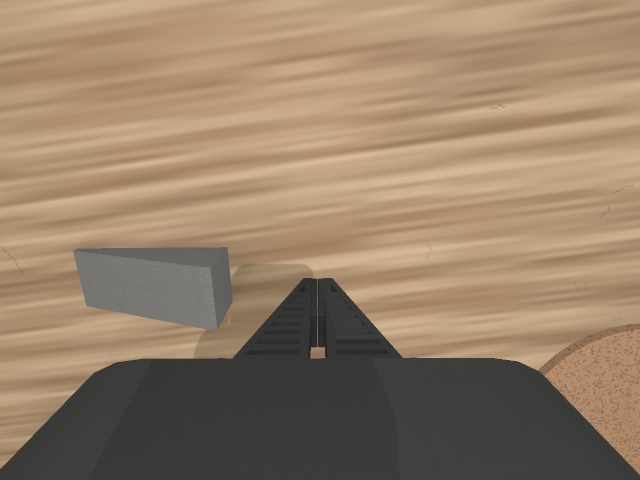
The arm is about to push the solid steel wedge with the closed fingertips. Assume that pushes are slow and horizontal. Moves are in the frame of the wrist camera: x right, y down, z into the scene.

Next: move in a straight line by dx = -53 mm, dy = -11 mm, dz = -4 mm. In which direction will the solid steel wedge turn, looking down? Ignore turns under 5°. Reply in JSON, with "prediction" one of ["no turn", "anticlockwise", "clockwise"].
{"prediction": "anticlockwise"}
